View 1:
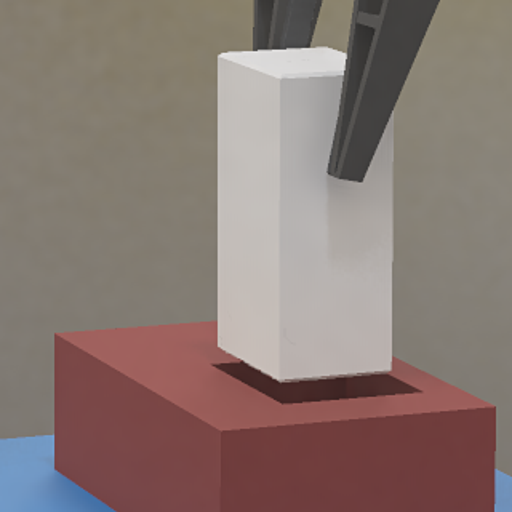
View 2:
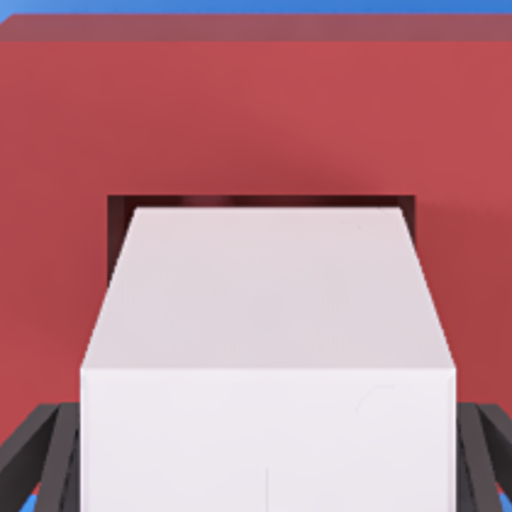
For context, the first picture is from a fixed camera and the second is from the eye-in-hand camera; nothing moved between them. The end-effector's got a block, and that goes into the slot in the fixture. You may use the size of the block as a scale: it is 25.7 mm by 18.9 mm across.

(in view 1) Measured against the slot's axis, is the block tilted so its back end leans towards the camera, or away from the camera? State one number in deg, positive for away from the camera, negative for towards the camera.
0
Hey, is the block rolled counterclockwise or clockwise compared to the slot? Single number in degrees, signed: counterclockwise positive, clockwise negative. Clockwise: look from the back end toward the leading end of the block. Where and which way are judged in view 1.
0
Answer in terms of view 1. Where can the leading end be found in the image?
(303, 361)
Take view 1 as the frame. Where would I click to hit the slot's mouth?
(315, 378)
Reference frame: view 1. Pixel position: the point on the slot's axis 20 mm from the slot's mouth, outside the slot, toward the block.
(316, 253)
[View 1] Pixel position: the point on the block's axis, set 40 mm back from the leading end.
(304, 110)
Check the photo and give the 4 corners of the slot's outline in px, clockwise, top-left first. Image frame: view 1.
(209, 364), (346, 353), (424, 392), (282, 404)
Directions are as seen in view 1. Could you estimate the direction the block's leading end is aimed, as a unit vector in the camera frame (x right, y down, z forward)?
[-0.01, 0.99, 0.15]
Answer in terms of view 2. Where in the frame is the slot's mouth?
(261, 313)
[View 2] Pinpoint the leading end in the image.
(268, 303)
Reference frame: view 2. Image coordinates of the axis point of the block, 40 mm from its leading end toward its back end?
(268, 465)
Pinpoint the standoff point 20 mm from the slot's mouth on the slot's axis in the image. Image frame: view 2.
(261, 384)
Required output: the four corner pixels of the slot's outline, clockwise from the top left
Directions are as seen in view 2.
(107, 195), (415, 194), (415, 432), (107, 433)
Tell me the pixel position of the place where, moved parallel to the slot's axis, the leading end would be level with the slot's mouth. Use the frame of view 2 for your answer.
(268, 295)
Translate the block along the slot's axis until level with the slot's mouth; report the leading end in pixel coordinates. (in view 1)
(303, 378)
